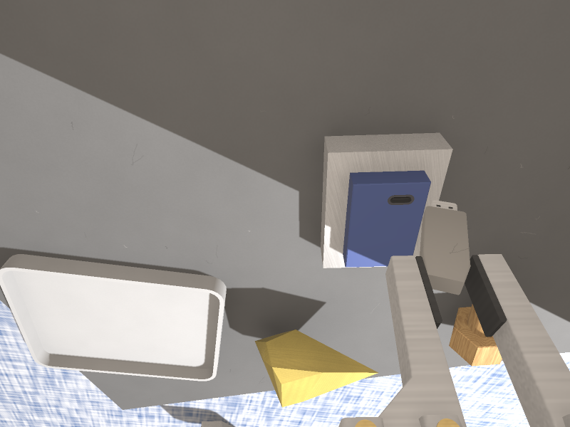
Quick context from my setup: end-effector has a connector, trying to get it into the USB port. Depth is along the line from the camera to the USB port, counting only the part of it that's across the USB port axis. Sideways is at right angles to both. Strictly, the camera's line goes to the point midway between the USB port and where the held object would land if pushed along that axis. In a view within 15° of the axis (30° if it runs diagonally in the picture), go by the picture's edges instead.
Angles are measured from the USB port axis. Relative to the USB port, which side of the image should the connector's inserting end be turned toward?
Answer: Left
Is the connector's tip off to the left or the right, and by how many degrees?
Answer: The right, 16°
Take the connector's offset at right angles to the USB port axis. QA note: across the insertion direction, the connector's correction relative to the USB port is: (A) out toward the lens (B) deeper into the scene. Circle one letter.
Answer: B
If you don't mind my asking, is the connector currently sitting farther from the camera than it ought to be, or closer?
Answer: closer
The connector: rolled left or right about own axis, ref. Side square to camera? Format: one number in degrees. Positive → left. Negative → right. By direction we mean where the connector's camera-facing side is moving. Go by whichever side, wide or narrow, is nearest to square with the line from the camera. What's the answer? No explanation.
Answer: -13
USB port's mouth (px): (400,199)
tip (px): (443,204)
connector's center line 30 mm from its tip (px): (443,265)
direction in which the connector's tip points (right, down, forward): [0.33, -0.57, 0.75]
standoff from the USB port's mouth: 22.3 mm
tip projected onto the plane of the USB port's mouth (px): (423,170)
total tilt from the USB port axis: 19 degrees
